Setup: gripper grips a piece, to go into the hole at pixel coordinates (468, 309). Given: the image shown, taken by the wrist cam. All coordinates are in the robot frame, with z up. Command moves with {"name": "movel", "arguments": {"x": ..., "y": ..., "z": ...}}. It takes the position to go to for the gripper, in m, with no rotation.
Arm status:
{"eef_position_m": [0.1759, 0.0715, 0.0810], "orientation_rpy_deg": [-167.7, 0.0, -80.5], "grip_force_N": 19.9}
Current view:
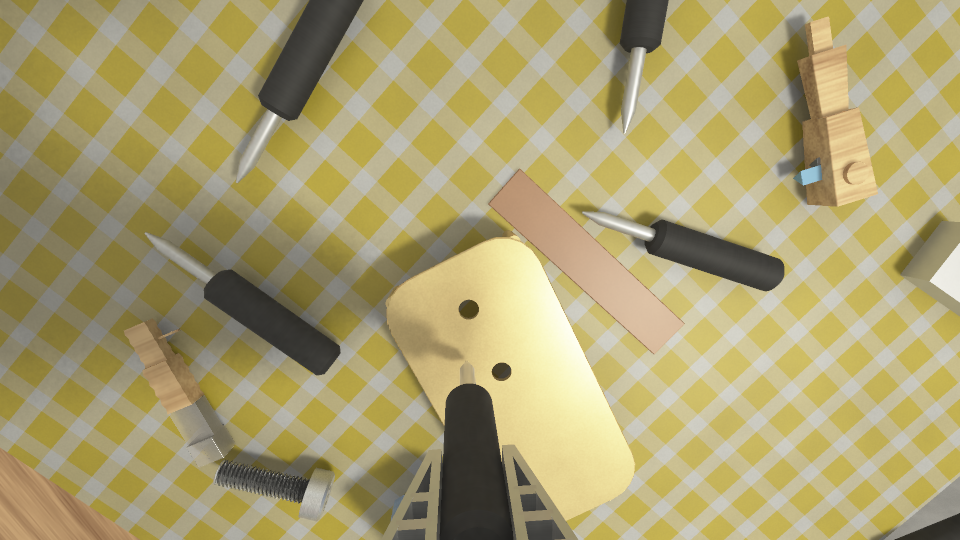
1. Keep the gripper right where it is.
{"name": "movel", "arguments": {"x": 0.1759, "y": 0.0715, "z": 0.0810}}
